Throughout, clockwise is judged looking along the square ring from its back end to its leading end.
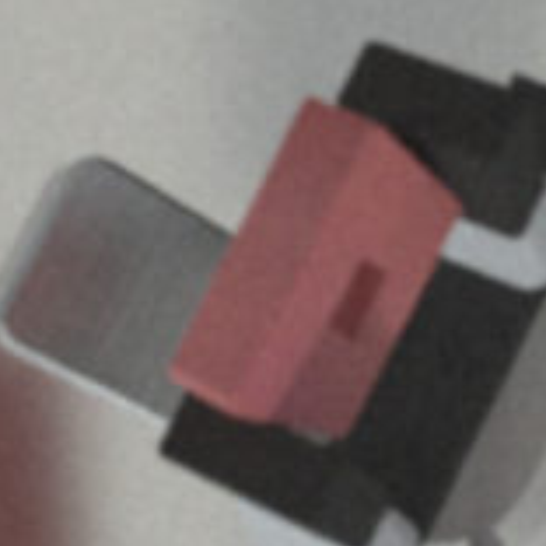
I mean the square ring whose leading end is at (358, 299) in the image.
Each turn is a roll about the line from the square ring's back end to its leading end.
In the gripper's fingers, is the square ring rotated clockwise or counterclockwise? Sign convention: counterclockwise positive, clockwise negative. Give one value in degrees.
-9
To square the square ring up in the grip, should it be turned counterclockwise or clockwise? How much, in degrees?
counterclockwise, 9 deg
